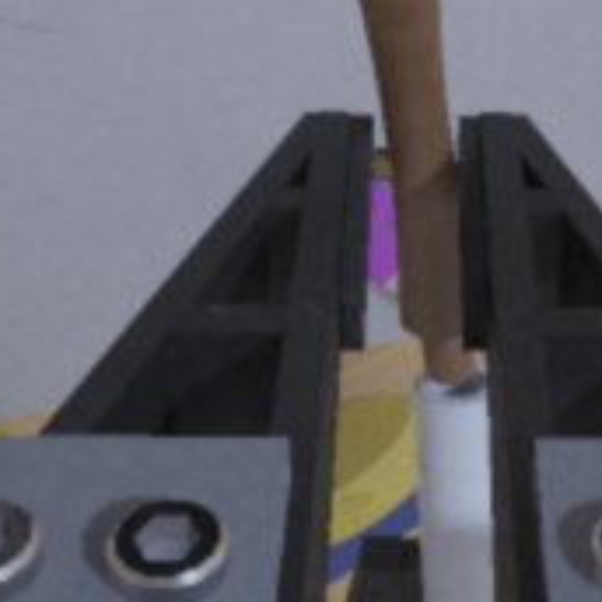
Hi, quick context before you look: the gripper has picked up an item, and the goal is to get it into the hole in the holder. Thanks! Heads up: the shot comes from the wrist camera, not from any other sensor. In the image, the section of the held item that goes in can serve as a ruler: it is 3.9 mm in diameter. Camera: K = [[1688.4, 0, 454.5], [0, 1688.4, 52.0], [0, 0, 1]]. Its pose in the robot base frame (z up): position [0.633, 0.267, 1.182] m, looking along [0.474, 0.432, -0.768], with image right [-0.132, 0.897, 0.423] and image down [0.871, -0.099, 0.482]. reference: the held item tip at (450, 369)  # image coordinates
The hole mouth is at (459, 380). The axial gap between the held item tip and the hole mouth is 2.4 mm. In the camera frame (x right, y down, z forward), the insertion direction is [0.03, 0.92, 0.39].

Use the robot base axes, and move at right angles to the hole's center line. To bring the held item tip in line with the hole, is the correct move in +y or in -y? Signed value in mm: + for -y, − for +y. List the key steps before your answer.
Move right ≈ 0.6 mm, along [-0.16, 0.90, 0.40]
Move away from the camera ≈ 2.1 mm, along [0.10, 0.42, -0.90]
y: 0.6 × 0.9 + 2.1 × 0.42 = 1.4 mm
=> -1.4
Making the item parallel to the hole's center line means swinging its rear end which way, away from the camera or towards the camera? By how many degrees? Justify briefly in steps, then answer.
Tip at (450, 369)
20 mm back along its center line: (419, 145)
If it were straight, that would be at (442, 133)
The difference has a component of 9.5 px towards the camera
At about 6.05 px/mm, that's 9.5 / 6.05 = 1.6 mm
Its rear end leans asin(1.6 / 20) = 5° that way, so its tip points away from the camera
=> Away, 5 degrees
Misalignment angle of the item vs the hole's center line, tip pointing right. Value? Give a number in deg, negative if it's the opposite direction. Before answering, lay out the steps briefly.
Tip at (450, 369)
20 mm back along its center line: (419, 145)
If it were straight, that would be at (442, 133)
The difference has a component of 22.5 px left
At about 13.97 px/mm, that's 22.5 / 13.97 = 1.6 mm
Its rear end leans asin(1.6 / 20) = 5° that way, so its tip points right
=> 5
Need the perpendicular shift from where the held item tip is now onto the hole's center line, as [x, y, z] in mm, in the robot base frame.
[0.1, 1.5, -1.7]
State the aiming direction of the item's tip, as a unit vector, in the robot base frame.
[0.97, 0.21, 0.12]
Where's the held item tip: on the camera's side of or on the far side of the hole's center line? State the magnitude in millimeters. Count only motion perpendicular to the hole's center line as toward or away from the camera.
Camera's side, 2.1 mm
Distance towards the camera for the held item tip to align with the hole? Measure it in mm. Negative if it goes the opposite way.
-2.1
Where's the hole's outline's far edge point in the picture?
(458, 364)
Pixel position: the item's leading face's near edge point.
(451, 386)
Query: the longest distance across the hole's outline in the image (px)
57 px
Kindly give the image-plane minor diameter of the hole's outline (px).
32 px
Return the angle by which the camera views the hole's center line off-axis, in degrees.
56 degrees
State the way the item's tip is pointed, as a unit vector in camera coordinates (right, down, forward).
[0.11, 0.88, 0.46]
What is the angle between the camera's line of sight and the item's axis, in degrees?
52 degrees
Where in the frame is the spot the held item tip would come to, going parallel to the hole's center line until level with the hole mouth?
(451, 396)
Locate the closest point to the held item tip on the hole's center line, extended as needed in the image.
(458, 354)
